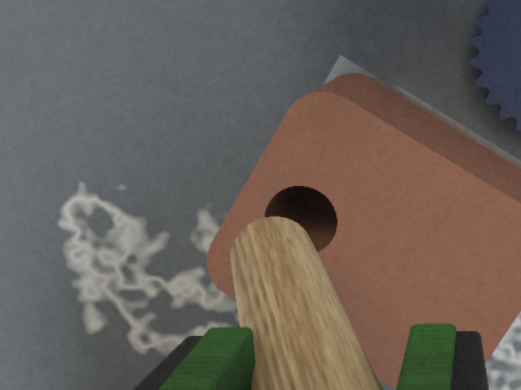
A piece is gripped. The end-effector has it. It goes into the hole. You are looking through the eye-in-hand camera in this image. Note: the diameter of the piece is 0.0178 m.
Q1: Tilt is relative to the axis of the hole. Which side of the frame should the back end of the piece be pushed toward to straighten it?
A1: Left
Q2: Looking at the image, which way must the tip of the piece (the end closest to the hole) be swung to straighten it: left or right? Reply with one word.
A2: right
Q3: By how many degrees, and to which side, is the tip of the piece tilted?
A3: 21° to the left
